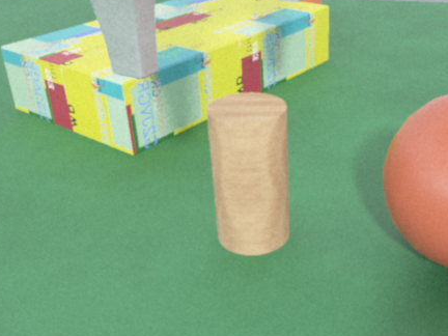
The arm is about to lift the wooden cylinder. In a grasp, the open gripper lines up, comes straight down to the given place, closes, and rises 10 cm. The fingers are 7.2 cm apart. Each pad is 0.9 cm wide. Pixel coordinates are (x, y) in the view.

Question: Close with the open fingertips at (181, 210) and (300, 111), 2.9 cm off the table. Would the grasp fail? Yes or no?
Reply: No
